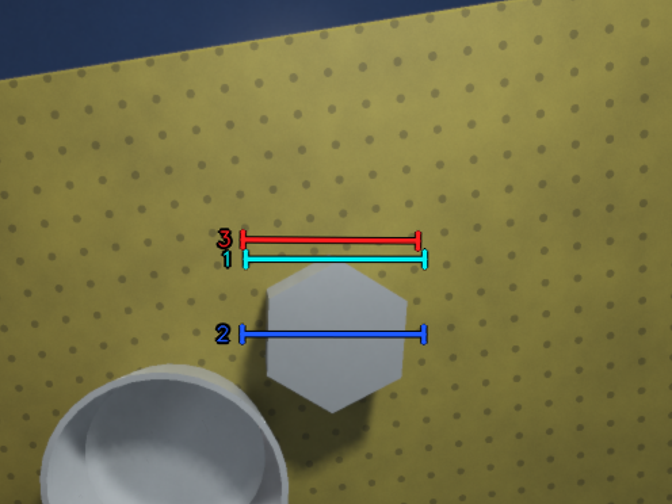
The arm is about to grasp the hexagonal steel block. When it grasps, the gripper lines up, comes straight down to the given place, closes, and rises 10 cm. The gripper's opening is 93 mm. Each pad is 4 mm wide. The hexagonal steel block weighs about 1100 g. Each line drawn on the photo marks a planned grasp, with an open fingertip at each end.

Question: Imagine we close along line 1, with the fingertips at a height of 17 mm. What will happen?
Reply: It slips out as the fingers close.
